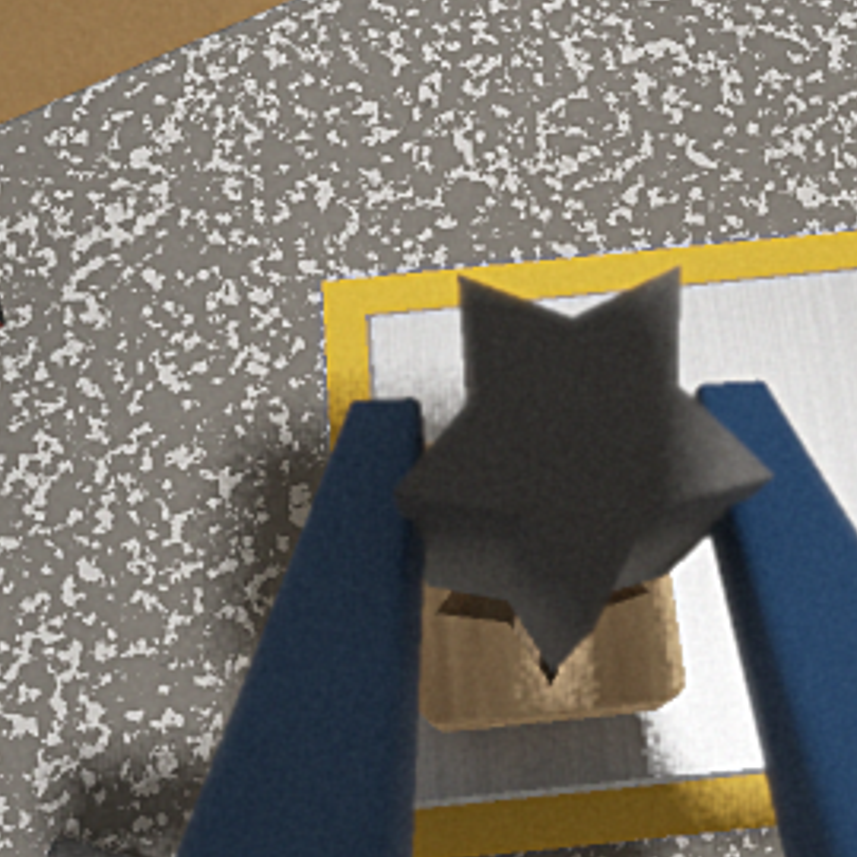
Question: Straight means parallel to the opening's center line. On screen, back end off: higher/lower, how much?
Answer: Lower, 2°

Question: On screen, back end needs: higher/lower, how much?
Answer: Higher, 2°

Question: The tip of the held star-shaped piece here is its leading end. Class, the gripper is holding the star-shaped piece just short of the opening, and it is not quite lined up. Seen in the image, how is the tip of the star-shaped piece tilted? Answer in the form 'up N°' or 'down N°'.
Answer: up 2°

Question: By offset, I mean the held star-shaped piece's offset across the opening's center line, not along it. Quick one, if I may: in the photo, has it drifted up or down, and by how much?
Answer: Down, 1.3 mm

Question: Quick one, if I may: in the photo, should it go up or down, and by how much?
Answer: Up, 1.3 mm

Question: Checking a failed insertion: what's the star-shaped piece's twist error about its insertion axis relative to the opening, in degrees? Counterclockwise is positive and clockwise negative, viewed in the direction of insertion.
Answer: -3°

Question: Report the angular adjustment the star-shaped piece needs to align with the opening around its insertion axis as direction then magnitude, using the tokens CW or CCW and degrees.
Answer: CCW 3

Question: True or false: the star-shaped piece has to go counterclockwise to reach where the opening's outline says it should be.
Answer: True.
